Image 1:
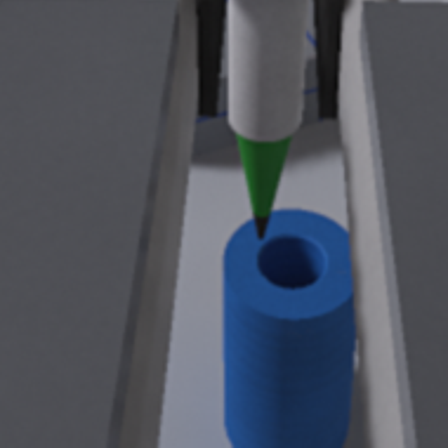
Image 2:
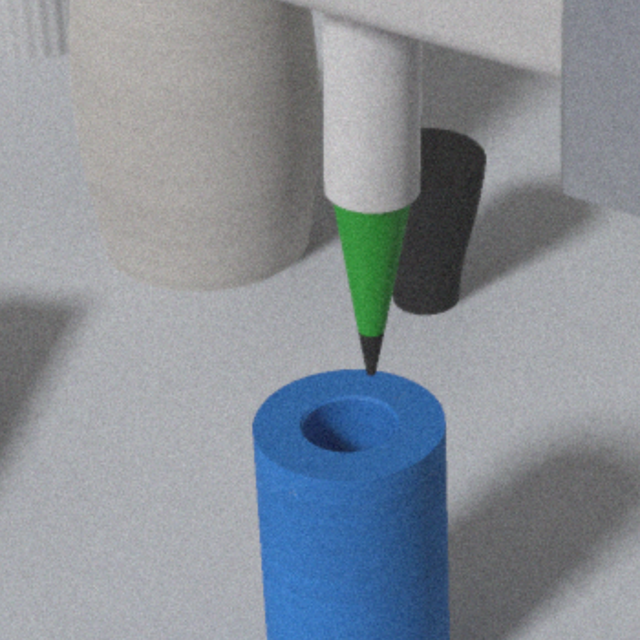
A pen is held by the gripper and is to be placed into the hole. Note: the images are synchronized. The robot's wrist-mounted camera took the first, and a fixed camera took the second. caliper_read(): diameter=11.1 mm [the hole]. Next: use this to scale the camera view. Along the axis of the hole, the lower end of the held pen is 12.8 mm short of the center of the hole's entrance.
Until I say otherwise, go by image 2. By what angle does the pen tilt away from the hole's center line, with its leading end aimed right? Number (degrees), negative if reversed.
-1.9
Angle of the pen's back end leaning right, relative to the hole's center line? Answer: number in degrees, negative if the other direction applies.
1.9
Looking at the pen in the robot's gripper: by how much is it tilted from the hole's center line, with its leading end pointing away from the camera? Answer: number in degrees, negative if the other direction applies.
0.5
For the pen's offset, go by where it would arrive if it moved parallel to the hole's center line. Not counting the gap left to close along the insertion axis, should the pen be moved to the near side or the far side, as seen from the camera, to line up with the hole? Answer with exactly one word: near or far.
far
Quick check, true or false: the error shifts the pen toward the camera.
True
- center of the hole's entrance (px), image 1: (292, 260)
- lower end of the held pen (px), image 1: (261, 237)
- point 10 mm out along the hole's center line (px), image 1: (294, 216)
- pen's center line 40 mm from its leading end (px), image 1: (267, 30)
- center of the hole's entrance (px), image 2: (349, 423)
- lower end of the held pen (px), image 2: (371, 373)
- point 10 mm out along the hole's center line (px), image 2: (346, 354)
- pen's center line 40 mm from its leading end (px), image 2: (372, 66)
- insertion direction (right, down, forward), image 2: [-0.02, 0.84, 0.54]
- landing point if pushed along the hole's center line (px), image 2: (374, 463)
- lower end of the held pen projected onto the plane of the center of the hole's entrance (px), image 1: (260, 295)
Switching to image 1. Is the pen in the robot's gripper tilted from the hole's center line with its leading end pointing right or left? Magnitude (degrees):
left, 0.8°
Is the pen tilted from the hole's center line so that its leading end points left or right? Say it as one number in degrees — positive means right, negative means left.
-0.8
